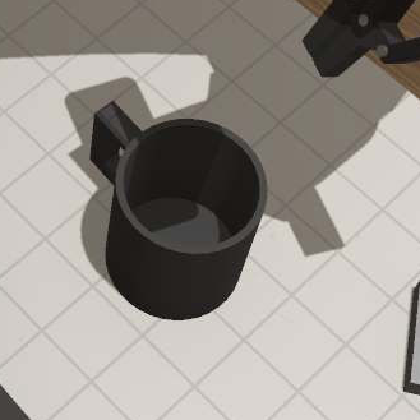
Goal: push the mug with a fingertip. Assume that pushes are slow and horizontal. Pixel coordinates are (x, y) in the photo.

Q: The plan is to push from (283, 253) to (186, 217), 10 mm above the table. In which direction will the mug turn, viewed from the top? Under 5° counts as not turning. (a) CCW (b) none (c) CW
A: a
